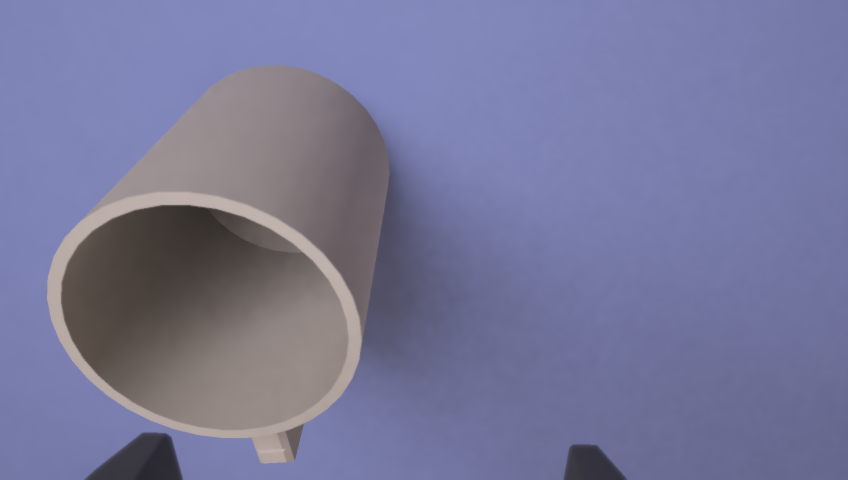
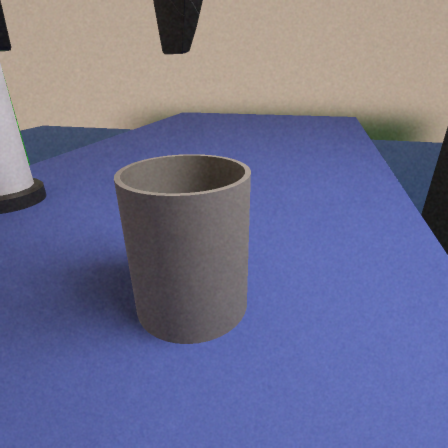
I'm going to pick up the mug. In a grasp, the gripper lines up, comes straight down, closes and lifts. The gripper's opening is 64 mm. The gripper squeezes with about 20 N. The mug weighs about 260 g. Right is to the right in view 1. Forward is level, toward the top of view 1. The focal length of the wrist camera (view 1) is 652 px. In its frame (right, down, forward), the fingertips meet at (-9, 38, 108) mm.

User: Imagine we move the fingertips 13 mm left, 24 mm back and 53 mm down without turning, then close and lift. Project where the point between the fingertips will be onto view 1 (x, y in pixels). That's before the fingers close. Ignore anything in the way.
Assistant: (342, 360)

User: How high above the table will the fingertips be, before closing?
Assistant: 114 mm

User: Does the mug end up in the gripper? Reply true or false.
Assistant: false

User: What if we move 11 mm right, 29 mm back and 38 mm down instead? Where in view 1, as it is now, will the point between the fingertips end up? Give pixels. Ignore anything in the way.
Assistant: (438, 419)

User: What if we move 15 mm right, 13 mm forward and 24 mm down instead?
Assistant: (459, 314)

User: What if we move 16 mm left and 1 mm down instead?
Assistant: (277, 461)
